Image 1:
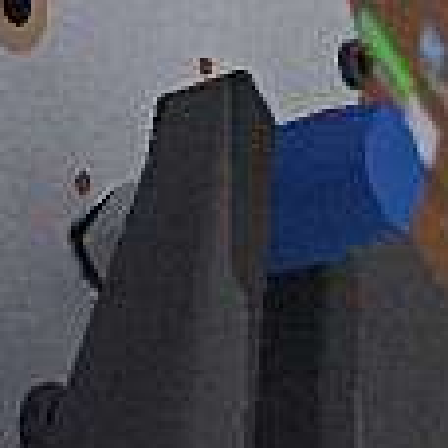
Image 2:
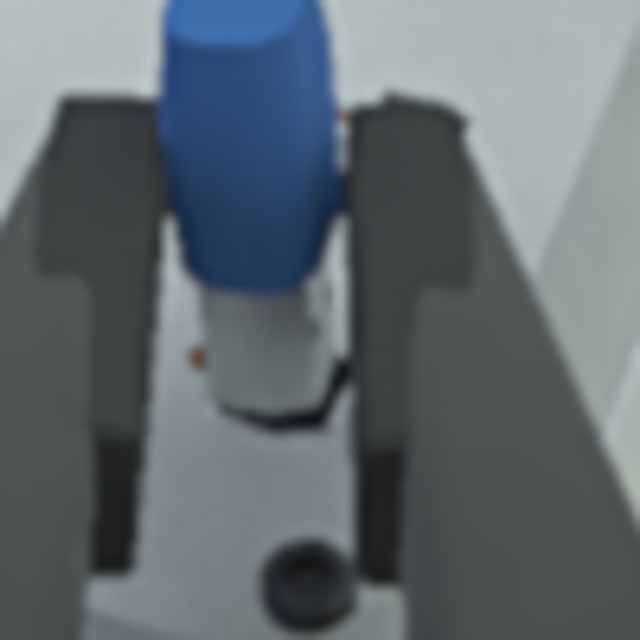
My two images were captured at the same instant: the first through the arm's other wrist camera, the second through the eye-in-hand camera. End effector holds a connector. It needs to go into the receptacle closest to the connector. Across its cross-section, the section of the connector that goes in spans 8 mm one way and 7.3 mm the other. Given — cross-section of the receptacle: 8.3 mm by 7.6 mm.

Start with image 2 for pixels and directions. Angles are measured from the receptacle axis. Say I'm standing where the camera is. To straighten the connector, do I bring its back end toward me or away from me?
Toward
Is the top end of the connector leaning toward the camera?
No
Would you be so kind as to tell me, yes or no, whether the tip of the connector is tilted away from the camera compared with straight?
No
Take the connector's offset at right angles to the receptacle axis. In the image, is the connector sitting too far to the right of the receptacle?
No
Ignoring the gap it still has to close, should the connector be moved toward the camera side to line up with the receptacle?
No
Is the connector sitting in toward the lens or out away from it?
in
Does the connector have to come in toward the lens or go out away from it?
out
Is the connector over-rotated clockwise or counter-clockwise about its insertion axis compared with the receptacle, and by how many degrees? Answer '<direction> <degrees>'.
counter-clockwise 8
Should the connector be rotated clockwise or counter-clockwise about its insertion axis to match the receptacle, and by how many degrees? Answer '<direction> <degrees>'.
clockwise 8
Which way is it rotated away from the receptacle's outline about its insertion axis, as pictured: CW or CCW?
CCW
